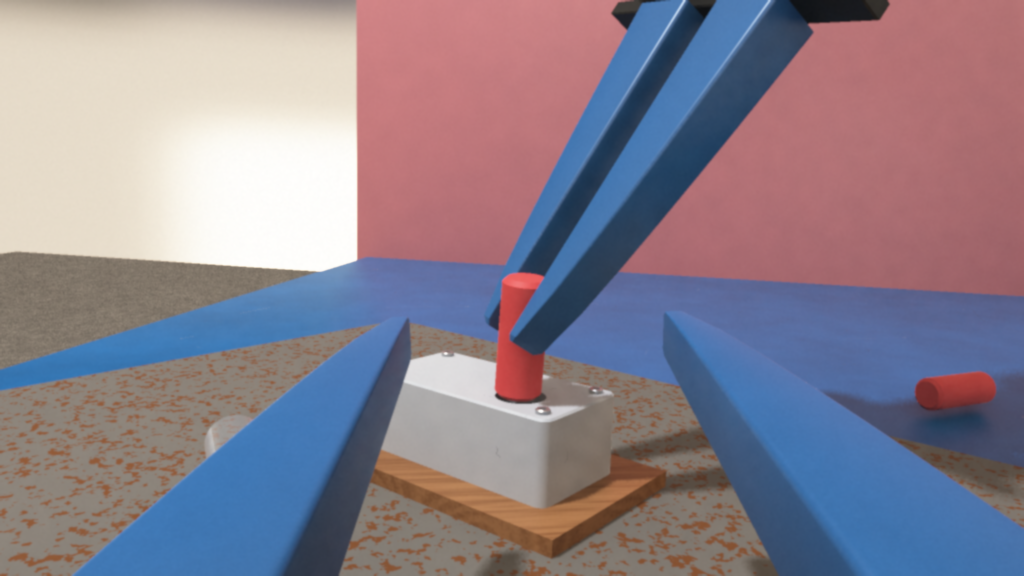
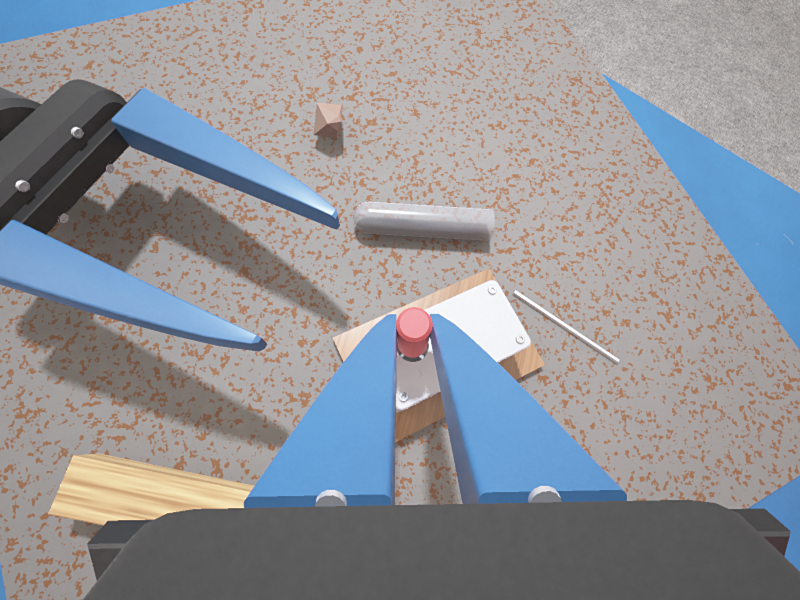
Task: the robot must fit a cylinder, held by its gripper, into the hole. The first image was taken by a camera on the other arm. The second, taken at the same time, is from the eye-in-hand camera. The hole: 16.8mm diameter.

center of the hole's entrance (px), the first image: (520, 396)
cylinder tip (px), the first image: (517, 394)
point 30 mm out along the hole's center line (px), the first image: (523, 305)
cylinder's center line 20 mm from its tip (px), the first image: (522, 335)
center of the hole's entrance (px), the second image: (412, 345)
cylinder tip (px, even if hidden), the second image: (412, 343)
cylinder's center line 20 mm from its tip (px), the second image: (413, 333)
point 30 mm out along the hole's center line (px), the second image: (420, 331)
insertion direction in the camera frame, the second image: [-0.08, 0.31, 0.95]
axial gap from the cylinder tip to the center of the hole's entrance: 0.7 mm
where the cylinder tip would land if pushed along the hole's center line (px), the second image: (412, 343)
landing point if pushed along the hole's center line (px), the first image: (517, 396)
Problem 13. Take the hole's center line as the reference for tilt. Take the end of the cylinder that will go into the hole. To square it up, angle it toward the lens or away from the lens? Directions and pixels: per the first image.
Toward the lens
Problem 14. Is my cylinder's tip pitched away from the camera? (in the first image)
Yes.
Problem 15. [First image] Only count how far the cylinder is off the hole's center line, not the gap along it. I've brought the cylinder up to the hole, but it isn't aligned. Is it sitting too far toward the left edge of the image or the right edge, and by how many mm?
The left edge, 0.9 mm
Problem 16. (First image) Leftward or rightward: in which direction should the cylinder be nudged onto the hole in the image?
Rightward
